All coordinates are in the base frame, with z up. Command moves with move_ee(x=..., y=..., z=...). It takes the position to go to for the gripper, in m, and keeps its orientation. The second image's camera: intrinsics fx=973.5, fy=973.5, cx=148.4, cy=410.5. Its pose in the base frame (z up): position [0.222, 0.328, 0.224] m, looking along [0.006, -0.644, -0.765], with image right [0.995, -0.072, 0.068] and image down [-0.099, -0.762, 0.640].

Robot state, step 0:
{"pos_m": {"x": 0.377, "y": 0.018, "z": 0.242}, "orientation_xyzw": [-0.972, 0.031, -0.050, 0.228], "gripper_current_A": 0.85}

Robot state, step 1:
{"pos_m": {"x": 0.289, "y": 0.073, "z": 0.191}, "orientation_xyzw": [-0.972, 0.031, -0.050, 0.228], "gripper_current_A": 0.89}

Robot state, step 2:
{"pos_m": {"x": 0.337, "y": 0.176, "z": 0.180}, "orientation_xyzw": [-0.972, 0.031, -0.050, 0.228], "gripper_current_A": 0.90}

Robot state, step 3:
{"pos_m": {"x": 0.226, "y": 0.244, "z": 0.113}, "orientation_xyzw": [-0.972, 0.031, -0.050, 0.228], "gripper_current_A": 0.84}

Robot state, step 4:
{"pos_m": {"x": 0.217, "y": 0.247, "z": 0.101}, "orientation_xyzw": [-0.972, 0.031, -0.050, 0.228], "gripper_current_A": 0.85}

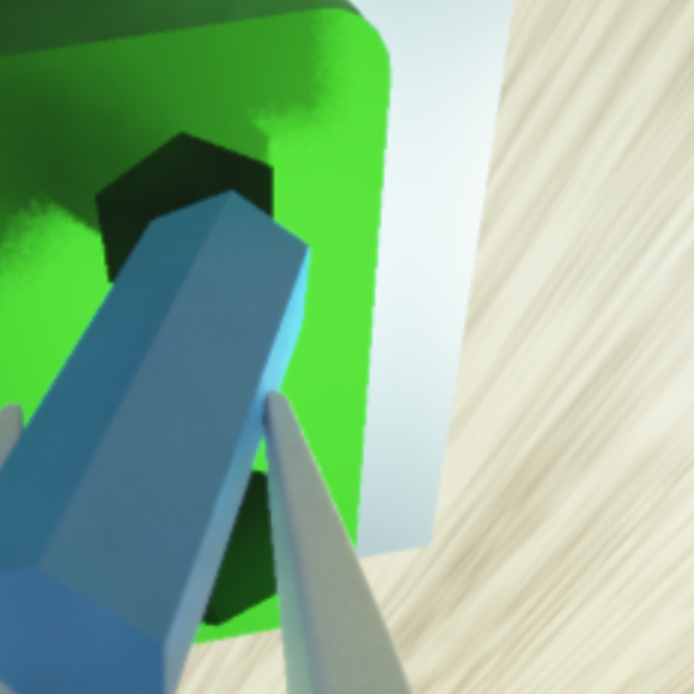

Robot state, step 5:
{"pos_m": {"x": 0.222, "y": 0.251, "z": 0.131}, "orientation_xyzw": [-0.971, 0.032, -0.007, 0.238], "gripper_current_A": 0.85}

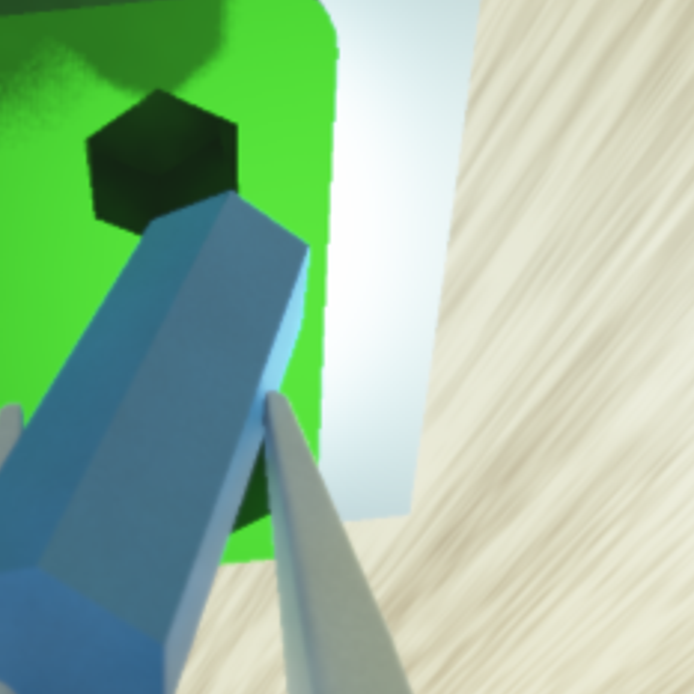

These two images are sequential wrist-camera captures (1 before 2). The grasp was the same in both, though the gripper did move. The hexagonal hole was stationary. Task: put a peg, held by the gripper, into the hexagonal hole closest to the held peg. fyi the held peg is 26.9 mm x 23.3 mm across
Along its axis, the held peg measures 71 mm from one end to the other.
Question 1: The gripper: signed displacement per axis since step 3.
{"x": -0.004, "y": 0.007, "z": 0.018}

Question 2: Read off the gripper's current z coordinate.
0.131 m

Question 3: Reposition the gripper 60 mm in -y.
move_ee(x=0.222, y=0.191, z=0.131)
